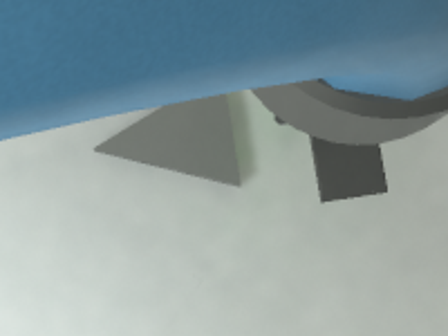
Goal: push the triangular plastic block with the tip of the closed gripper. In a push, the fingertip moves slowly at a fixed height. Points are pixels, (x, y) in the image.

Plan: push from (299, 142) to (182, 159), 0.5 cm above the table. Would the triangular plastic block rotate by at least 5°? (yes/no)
yes

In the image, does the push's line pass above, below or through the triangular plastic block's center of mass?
Below it

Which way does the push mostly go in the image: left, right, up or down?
left
